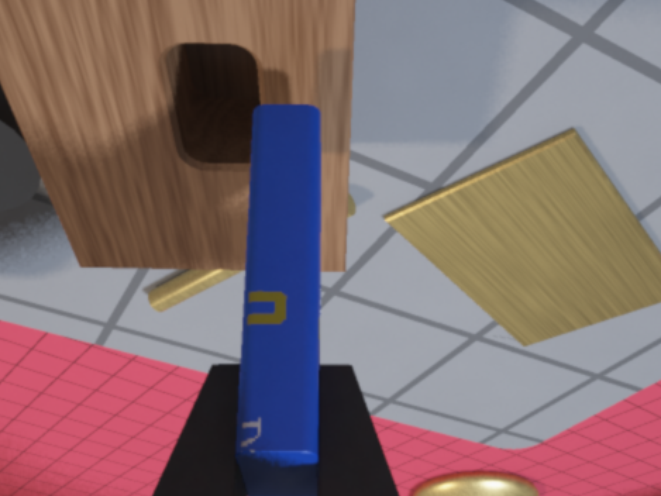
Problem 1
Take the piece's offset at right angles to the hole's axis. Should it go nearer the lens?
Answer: No
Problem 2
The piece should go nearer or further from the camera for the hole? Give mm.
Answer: Further, 3.2 mm.
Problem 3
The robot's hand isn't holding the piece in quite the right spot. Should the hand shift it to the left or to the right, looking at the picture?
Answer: It should shift it to the left.
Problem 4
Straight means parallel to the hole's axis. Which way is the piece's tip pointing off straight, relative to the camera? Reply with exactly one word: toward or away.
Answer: toward
